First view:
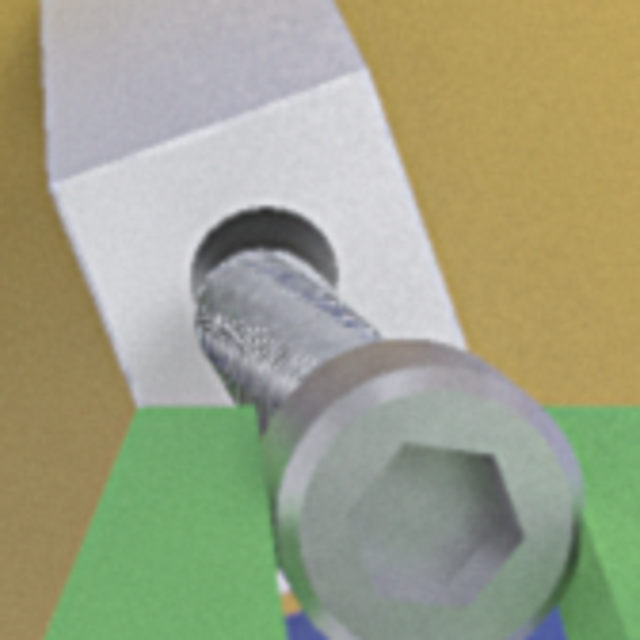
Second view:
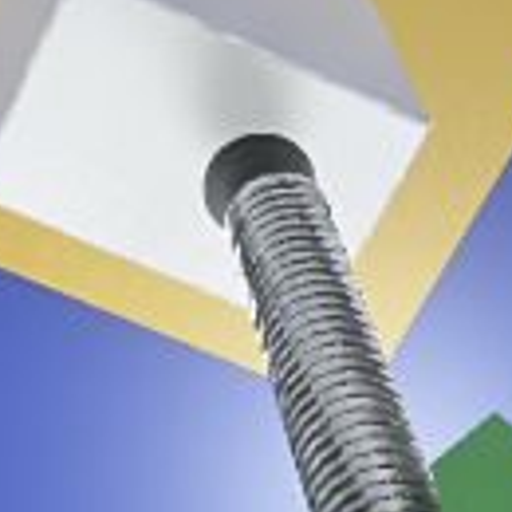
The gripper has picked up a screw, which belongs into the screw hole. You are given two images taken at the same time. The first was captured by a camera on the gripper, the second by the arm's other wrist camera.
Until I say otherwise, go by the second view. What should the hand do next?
Swing the screw's back end 2 degrees left and 10 degrees toward the camera, pivoting on its tip. Move the screw 1 mm left. Then slide it straight in.
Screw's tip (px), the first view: [260, 315]
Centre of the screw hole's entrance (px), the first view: [264, 277]
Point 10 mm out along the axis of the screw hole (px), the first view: [280, 335]
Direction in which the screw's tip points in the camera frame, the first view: [-0.08, -0.14, 0.99]
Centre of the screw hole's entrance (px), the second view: [259, 187]
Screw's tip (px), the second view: [276, 214]
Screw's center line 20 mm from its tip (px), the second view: [330, 376]
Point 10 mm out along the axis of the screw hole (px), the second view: [272, 239]
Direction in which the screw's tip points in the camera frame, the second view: [-0.13, -0.61, 0.78]
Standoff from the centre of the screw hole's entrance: 7 mm
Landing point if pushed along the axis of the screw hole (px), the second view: [267, 180]
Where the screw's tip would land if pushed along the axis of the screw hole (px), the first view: [250, 277]
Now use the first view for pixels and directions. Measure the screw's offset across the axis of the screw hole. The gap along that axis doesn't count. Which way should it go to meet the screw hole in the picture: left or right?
Right
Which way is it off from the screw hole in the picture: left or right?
Left
